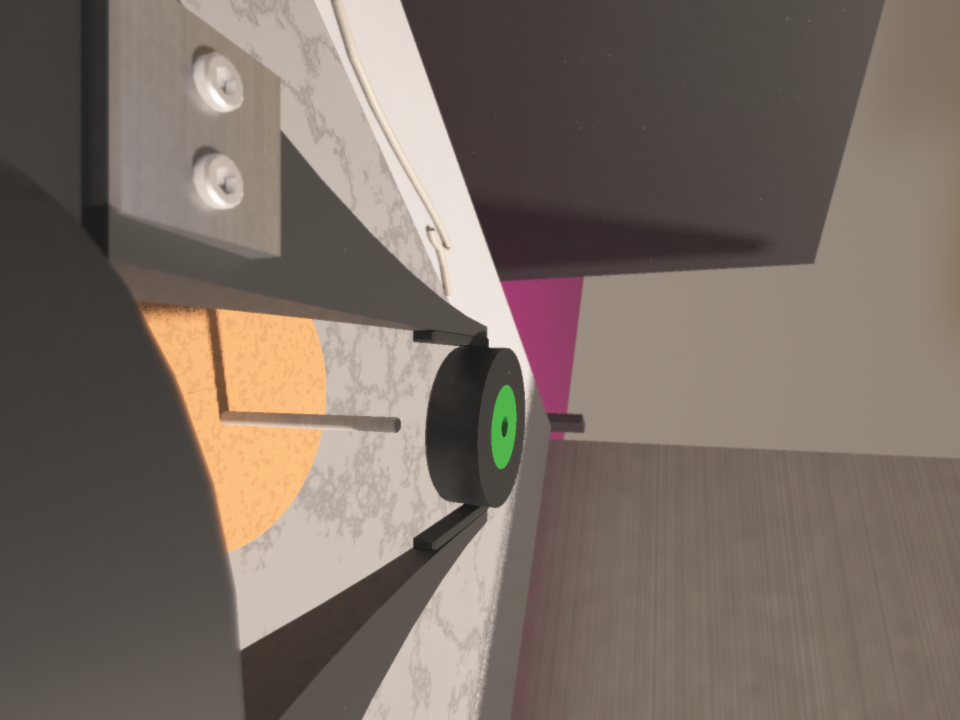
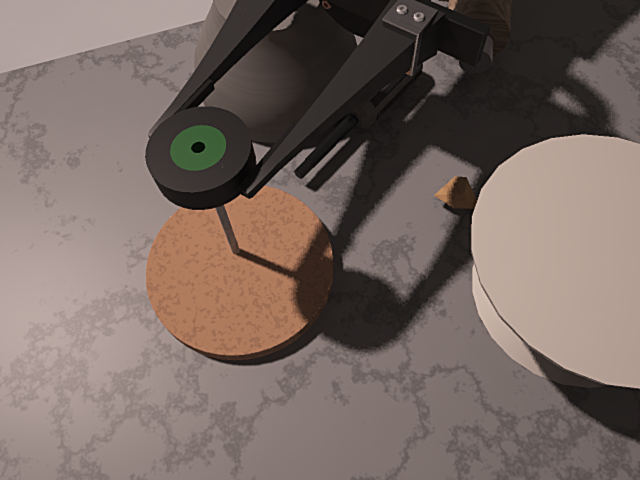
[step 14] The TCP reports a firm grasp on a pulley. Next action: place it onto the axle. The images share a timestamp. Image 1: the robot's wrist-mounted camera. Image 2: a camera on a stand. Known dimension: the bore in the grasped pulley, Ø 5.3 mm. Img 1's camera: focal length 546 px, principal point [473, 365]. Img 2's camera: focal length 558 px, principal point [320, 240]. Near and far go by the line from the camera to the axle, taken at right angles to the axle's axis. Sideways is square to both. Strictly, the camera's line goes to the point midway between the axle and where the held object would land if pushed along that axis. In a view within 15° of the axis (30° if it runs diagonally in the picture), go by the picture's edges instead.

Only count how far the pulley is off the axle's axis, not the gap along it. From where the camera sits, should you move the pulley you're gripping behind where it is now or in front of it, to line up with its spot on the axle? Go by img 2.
Behind
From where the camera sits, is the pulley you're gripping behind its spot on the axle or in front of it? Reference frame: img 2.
In front
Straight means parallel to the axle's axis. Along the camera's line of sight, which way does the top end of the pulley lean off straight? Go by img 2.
Away from the camera
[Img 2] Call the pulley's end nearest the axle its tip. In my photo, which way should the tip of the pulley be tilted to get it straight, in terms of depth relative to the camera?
Away from the camera
